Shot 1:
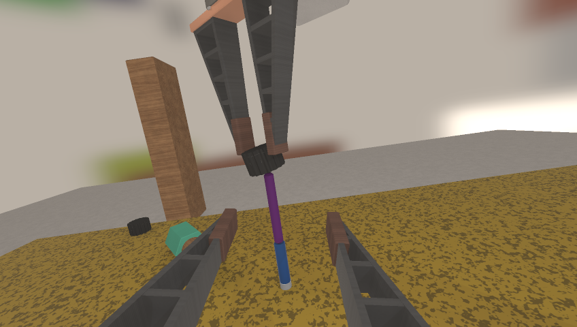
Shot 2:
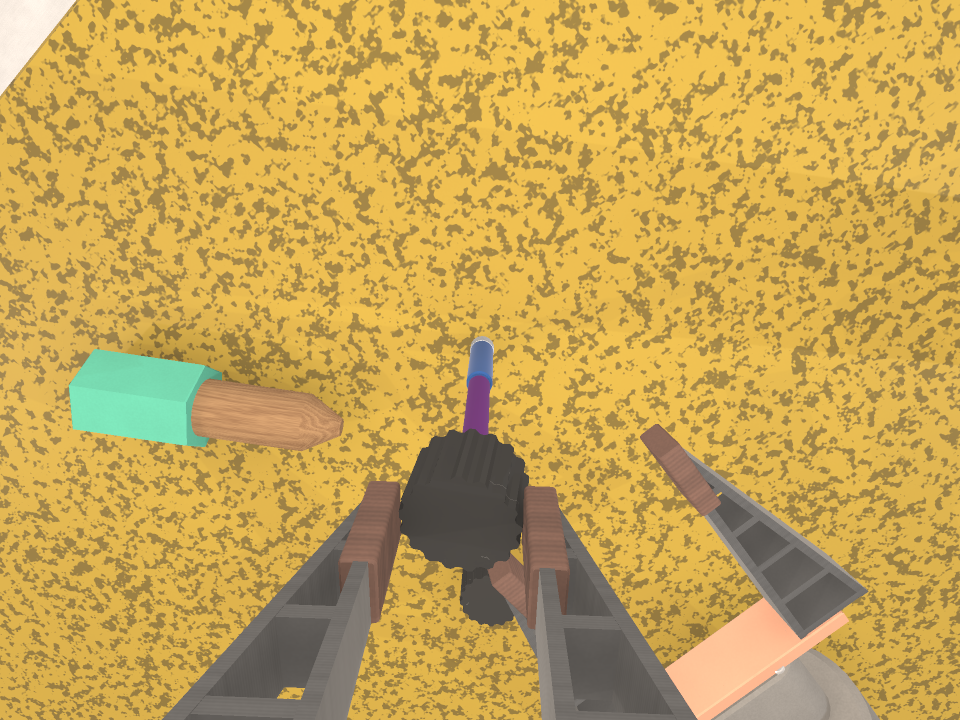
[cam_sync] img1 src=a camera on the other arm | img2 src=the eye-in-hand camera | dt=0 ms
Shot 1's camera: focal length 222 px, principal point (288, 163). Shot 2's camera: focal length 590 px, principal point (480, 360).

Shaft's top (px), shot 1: (268, 173)
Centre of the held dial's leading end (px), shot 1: (267, 168)
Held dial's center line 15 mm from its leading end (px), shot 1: (260, 150)
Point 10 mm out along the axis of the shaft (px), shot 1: (266, 160)
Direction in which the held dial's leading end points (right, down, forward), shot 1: [0.34, 0.92, 0.22]
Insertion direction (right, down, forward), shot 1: [0.14, 0.97, 0.19]
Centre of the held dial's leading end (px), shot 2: (471, 475)
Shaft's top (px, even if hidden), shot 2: (472, 468)
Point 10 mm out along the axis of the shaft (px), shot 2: (470, 489)
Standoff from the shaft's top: 4 mm
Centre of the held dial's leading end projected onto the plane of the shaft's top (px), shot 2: (472, 468)
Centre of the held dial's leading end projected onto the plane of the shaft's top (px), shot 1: (268, 173)

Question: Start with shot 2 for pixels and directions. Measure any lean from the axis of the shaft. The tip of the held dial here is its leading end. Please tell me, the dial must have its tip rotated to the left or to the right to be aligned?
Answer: To the left.

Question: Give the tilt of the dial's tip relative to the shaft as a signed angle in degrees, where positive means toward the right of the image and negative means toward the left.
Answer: +7°

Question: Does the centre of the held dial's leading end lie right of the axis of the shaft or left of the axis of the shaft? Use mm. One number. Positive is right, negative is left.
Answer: 0

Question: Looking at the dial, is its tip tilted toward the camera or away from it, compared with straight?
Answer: toward

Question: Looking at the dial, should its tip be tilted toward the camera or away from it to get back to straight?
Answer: away
